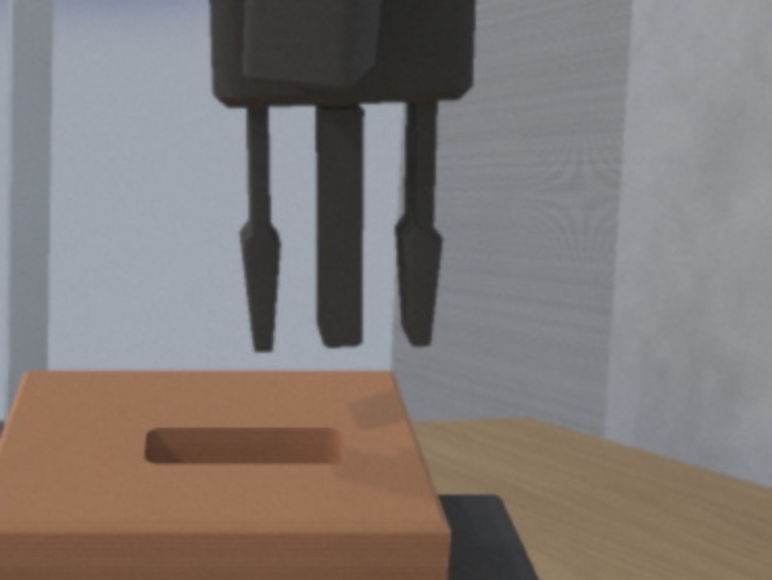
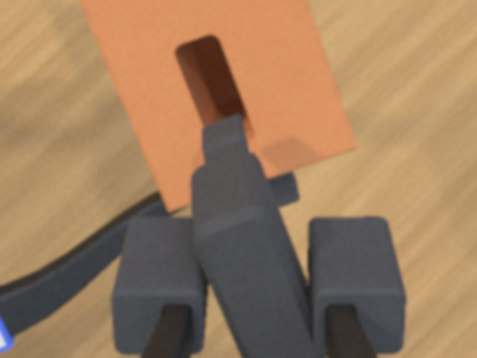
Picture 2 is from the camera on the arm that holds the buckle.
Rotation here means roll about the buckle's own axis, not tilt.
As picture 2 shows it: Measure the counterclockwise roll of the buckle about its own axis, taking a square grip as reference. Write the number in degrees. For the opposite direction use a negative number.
20
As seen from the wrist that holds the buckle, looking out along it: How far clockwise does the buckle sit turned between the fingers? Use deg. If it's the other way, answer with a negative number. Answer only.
-20
